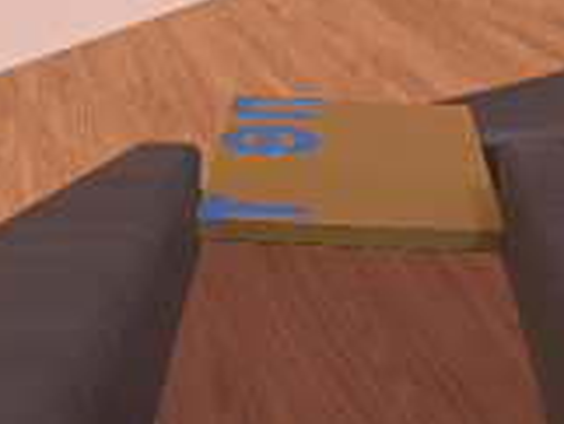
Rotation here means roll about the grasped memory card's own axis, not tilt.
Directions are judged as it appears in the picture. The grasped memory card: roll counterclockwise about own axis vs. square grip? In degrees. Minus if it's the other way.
-2.7
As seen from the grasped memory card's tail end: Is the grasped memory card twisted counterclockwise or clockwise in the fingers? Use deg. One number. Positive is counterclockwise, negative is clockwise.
-2.7
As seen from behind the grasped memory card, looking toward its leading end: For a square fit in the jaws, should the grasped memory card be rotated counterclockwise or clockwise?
Counterclockwise
